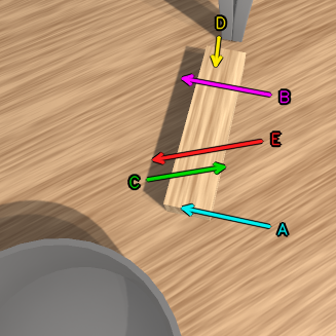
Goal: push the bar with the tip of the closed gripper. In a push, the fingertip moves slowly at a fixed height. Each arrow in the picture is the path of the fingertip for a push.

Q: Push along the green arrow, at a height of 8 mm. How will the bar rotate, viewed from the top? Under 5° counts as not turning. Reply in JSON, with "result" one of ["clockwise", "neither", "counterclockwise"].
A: {"result": "counterclockwise"}
